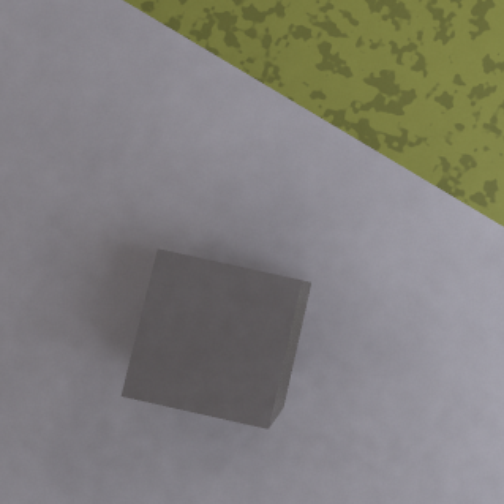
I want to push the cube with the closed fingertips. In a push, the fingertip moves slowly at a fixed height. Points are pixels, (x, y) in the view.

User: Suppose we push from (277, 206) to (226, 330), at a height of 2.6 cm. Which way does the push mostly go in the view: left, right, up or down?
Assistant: down

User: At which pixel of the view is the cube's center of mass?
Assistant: (225, 334)

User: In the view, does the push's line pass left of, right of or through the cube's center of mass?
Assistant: Through it

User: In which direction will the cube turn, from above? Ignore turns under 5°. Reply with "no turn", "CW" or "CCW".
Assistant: no turn
